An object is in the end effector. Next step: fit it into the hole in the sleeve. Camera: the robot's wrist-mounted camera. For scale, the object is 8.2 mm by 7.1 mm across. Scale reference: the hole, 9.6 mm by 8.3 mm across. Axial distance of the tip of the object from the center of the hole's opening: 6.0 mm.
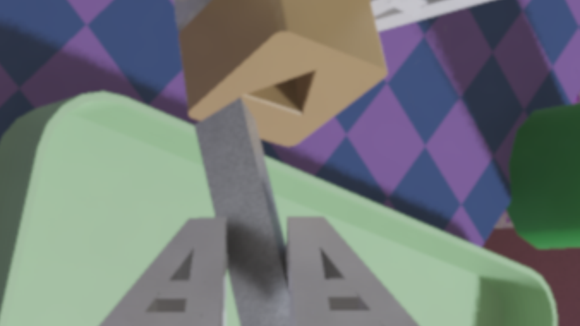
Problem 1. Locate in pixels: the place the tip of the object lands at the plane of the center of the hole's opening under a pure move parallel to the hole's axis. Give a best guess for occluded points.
[223, 73]

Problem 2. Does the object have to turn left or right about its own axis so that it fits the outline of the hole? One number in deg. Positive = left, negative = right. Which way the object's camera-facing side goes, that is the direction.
-23

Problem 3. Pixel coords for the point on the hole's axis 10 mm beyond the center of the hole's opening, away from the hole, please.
[298, 159]

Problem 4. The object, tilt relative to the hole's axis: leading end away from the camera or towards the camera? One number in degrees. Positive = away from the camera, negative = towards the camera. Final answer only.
-11

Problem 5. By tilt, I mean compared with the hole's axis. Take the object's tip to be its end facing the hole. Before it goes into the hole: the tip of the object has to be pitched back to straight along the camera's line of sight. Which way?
Away from the lens

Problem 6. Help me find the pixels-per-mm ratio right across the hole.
7.6

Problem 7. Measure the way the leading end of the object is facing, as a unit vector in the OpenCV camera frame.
[-0.22, -0.94, 0.25]

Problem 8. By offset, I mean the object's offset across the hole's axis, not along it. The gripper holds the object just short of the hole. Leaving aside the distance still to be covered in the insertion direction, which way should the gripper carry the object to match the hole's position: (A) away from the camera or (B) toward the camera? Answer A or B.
A

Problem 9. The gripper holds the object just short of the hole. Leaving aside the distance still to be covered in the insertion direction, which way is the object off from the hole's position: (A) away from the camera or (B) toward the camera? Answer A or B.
B

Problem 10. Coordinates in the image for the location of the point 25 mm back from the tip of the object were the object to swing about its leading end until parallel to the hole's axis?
[257, 300]

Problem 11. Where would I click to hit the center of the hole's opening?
[287, 94]

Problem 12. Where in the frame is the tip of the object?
[229, 114]

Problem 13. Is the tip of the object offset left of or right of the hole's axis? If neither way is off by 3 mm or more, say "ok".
Left

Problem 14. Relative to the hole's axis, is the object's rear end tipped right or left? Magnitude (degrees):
Right, 4°

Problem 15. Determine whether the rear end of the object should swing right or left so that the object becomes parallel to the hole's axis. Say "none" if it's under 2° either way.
Left

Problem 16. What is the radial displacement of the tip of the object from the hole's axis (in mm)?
10.2 mm

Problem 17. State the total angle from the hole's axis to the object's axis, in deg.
11°
